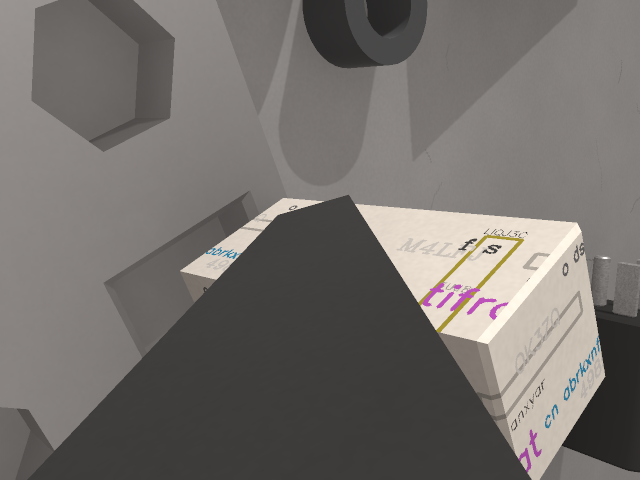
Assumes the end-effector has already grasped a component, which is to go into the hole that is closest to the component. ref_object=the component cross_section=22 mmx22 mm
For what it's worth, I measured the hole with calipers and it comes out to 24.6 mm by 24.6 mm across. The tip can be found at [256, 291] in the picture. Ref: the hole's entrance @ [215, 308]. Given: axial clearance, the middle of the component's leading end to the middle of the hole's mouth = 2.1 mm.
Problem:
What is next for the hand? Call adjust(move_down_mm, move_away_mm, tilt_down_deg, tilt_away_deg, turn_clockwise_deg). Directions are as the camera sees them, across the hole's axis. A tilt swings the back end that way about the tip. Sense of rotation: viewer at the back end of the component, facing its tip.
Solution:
adjust(4.6, -4.9, 3, -2, 0)
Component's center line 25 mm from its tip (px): [375, 319]
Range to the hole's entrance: 10.8 cm
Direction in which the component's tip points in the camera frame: [-0.70, -0.09, 0.71]
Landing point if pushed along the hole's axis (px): [248, 288]
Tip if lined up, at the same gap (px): [222, 311]
